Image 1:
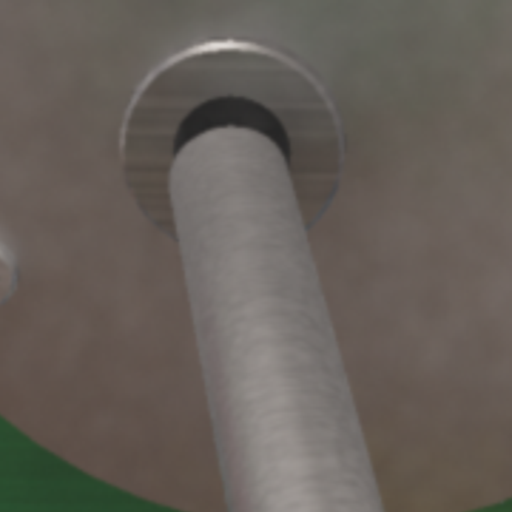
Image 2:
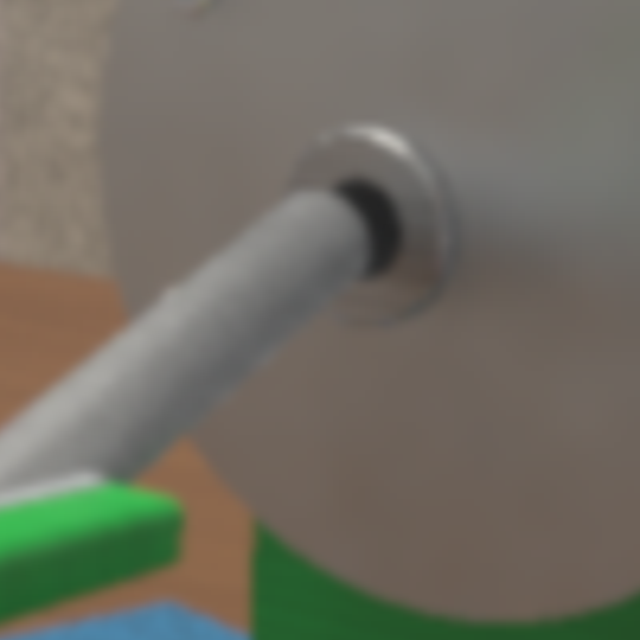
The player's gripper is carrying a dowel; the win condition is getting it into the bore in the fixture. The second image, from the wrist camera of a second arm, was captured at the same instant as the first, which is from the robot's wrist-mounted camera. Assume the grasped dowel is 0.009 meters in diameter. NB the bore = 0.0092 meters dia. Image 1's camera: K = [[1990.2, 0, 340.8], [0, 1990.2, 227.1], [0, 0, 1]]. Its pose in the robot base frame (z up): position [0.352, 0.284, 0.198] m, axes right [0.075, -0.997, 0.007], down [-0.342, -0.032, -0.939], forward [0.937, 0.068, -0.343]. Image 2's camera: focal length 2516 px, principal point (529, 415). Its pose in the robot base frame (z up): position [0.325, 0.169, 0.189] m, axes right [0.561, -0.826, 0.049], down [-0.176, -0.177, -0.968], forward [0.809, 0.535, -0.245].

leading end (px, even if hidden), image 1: (227, 173)
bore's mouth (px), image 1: (231, 152)
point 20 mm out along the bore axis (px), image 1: (213, 242)
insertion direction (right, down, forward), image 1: [0.01, -0.34, 0.94]
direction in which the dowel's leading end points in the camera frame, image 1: [-0.17, -0.53, 0.83]
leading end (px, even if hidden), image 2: (325, 236)
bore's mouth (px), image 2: (359, 229)
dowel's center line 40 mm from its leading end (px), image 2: (99, 430)
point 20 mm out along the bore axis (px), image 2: (221, 259)
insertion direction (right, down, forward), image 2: [0.51, -0.19, 0.84]
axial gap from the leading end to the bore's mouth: 5.1 mm
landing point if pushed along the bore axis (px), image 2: (359, 228)
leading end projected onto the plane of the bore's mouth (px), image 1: (231, 152)
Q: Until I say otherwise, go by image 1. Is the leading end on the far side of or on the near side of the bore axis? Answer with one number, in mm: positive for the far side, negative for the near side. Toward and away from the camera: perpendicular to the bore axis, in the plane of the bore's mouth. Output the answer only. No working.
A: 0.0
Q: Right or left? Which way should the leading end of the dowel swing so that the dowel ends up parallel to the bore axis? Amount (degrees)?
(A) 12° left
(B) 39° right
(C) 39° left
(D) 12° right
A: D
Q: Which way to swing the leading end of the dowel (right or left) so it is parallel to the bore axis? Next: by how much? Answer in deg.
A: right, 12°
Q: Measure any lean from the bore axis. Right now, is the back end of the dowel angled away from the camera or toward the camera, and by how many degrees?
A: Away from the camera, 10 degrees
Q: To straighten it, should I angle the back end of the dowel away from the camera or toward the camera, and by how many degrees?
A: Toward the camera, 10 degrees
